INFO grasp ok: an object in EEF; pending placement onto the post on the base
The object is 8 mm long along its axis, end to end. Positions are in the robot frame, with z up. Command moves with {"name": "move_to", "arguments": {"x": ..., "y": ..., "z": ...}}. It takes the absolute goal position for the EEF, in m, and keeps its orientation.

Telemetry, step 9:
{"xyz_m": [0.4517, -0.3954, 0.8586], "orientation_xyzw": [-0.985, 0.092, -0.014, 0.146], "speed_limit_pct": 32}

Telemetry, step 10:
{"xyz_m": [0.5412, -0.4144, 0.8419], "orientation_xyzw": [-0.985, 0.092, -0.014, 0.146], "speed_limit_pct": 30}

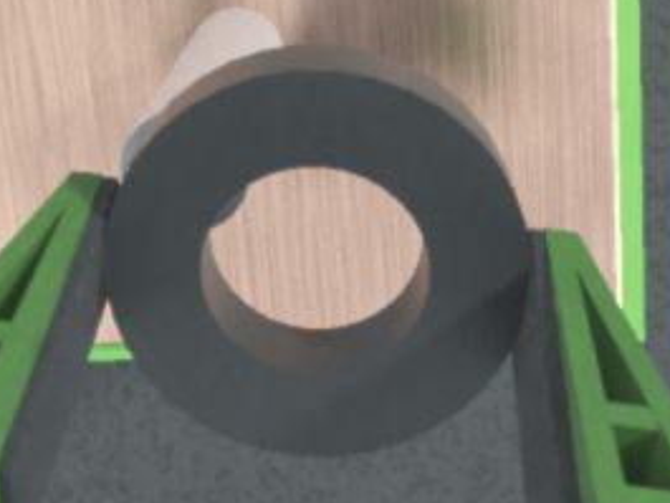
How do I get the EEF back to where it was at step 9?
{"name": "move_to", "arguments": {"x": 0.4517, "y": -0.3954, "z": 0.8586}}

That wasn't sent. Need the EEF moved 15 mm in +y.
{"name": "move_to", "arguments": {"x": 0.5412, "y": -0.3994, "z": 0.8419}}
